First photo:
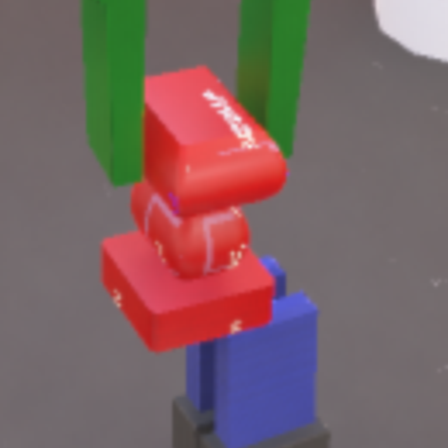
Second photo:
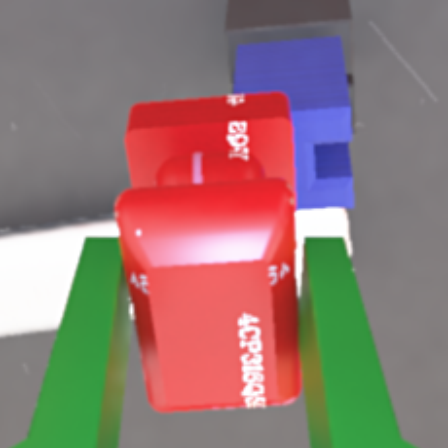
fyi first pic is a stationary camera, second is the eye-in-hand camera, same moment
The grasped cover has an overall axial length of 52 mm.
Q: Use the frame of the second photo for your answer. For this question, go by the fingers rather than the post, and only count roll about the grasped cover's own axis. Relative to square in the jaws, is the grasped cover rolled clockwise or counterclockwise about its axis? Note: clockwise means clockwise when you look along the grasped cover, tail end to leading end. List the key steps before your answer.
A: Across its leading end, its midline runs from (138, 172) to (291, 161)
Square in the fingers, that would run from (138, 167) to (291, 167)
So it's rolled about 5° counterclockwise
Answer: counterclockwise
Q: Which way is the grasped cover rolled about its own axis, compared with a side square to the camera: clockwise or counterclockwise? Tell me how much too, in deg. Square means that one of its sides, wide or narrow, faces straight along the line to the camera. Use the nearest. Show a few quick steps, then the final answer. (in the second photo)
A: Across its leading end, its midline runs from (138, 172) to (291, 161)
Square to the camera, that would run from (138, 167) to (291, 167)
So it's rolled about 5° counterclockwise
Answer: counterclockwise, 5°
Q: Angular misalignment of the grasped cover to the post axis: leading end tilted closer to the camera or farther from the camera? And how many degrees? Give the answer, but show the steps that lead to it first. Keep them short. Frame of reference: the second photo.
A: Leading end at (214, 167)
50 mm back along its center line: (214, 330)
If it were straight, that would be at (197, 332)
The difference has a component of 3.0 px closer to the camera
At about 5.03 px/mm, that's 3.0 / 5.03 = 0.6 mm
Its tail end leans asin(0.6 / 50) = 1° that way, so its leading end points farther from the camera
Answer: farther, 1°
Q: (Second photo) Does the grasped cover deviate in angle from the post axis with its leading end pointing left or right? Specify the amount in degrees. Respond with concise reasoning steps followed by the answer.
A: Leading end at (214, 167)
50 mm back along its center line: (214, 330)
If it were straight, that would be at (197, 332)
The difference has a component of 17.8 px right
At about 6.57 px/mm, that's 17.8 / 6.57 = 2.7 mm
Its tail end leans asin(2.7 / 50) = 3° that way, so its leading end points left
Answer: left, 3°
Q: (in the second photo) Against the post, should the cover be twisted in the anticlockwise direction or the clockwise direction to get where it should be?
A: anticlockwise
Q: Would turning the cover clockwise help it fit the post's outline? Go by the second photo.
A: No.
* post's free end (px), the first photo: (250, 290)
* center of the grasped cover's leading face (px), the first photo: (185, 301)
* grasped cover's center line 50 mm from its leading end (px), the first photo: (193, 112)
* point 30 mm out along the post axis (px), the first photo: (251, 182)
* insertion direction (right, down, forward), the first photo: [0.01, 0.80, 0.60]
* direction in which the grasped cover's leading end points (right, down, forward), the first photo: [-0.03, 0.81, 0.58]
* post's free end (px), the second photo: (294, 167)
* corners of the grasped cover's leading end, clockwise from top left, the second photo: (127, 102), (288, 89), (294, 225), (148, 236)
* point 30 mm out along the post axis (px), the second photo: (296, 257)
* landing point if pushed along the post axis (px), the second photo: (215, 164)
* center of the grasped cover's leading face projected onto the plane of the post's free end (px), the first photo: (186, 305)
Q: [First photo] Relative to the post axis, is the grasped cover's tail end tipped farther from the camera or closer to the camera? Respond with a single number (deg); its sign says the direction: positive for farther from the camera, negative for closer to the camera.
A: 2
